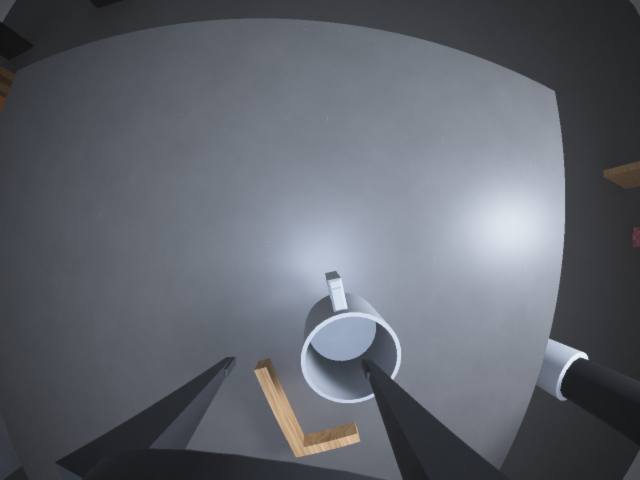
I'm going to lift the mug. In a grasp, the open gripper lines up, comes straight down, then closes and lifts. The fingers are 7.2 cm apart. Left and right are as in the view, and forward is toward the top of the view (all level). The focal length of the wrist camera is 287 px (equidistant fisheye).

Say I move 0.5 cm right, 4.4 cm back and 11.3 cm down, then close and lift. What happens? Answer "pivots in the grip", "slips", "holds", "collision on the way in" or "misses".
holds

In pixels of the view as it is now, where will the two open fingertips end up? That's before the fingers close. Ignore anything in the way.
(273, 356) and (347, 357)

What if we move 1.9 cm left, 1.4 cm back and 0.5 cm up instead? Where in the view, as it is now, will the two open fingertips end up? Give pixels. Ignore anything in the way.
(205, 381) and (327, 388)

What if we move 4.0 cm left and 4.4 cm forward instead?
(169, 282) and (289, 287)
